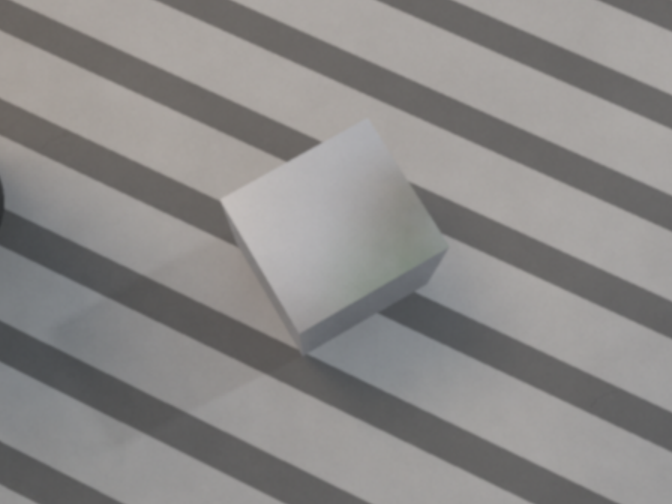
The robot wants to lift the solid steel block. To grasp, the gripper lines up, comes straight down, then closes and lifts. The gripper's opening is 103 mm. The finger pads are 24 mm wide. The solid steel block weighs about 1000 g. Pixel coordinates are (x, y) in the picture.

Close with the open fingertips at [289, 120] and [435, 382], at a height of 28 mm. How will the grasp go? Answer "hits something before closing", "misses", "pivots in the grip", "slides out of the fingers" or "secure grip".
secure grip
